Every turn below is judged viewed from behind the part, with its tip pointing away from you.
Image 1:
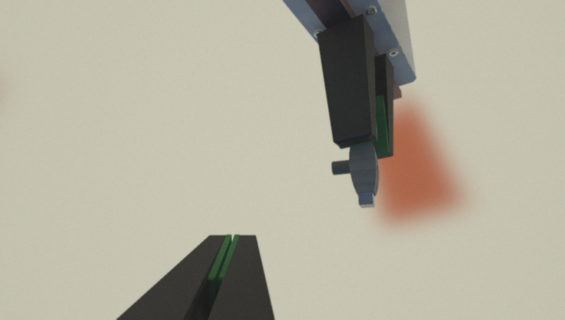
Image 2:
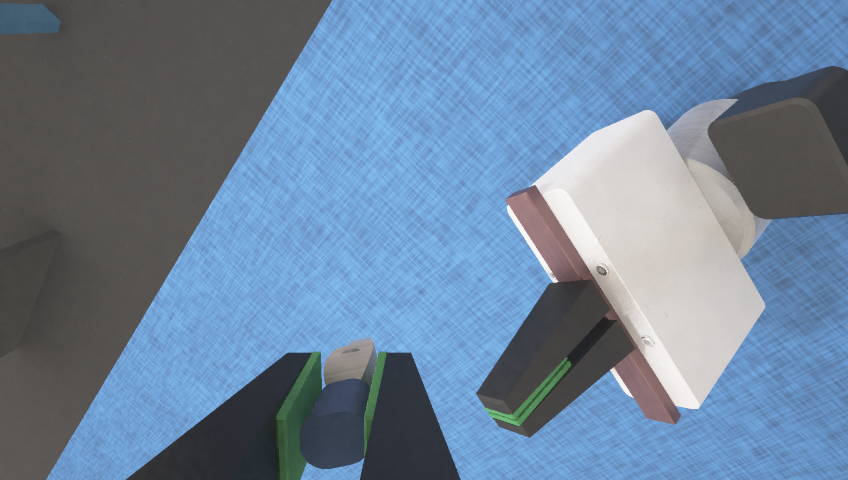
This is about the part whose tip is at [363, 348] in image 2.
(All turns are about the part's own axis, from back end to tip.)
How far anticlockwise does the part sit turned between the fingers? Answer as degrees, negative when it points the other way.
13
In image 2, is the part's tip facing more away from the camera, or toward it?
Away
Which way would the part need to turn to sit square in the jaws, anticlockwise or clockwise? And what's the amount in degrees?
13 deg clockwise
